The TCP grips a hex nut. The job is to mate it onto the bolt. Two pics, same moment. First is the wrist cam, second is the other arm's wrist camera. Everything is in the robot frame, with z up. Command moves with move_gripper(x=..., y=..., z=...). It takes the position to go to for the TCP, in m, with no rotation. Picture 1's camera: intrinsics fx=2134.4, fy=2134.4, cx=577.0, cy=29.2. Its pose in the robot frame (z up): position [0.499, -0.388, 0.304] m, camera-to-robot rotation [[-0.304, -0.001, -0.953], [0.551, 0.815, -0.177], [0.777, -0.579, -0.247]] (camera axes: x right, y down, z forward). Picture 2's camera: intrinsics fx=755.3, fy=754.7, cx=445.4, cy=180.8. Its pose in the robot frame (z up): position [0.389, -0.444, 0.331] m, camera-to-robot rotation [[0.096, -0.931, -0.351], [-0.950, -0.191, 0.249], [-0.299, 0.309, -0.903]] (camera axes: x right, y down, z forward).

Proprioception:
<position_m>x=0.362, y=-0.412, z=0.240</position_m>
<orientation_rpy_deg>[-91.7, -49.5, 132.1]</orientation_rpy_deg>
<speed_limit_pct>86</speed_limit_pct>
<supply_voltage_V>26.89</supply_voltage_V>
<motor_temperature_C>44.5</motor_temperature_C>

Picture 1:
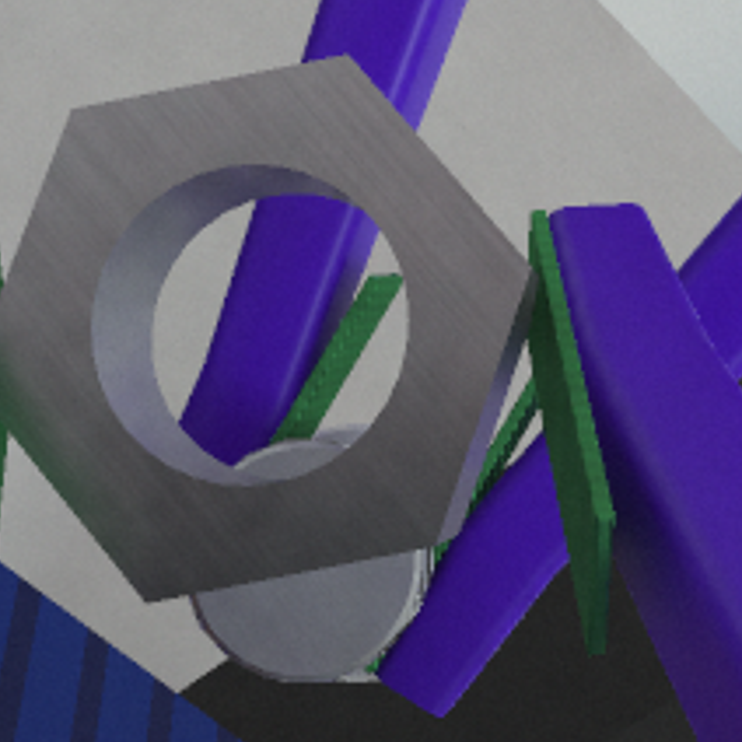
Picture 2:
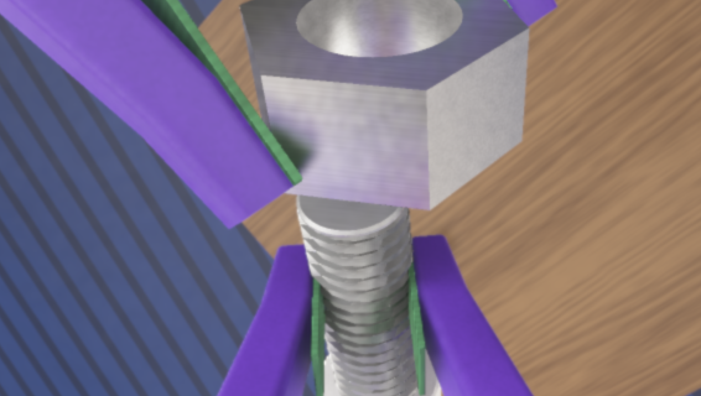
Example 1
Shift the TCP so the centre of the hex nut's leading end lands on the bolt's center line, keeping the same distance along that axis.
move_gripper(x=0.366, y=-0.399, z=0.231)

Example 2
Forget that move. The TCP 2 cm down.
move_gripper(x=0.362, y=-0.412, z=0.220)
